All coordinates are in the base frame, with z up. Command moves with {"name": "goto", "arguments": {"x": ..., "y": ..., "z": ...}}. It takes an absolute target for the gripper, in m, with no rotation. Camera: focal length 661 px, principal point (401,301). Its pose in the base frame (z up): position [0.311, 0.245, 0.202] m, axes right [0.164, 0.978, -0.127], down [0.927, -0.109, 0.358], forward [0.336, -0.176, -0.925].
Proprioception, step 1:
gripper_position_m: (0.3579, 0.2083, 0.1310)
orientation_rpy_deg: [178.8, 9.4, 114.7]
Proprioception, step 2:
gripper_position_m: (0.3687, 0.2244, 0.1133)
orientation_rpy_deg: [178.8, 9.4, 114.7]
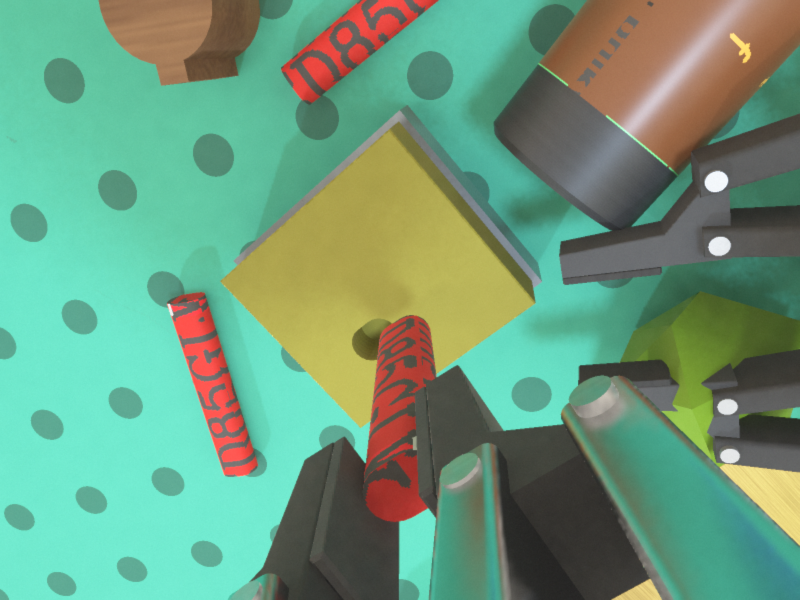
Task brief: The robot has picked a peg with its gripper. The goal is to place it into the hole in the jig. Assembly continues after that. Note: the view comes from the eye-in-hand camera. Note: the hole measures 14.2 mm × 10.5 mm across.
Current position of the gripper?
(0.3687, 0.2244, 0.1133)

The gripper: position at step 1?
(0.3579, 0.2083, 0.1310)

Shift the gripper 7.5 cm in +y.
{"name": "goto", "arguments": {"x": 0.3687, "y": 0.2994, "z": 0.1133}}

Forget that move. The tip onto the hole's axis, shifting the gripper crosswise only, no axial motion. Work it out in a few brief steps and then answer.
Now at (0.3687, 0.2244, 0.1133)
Move by (0.0083, -0.0124, 0.0000)
x: 0.3687 + 0.0083 = 0.3770
y: 0.2244 - 0.0124 = 0.2120
z: 0.1133 + 0.0000 = 0.1133
=> {"name": "goto", "arguments": {"x": 0.3770, "y": 0.2120, "z": 0.1133}}

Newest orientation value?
[178.8, 9.4, 114.7]
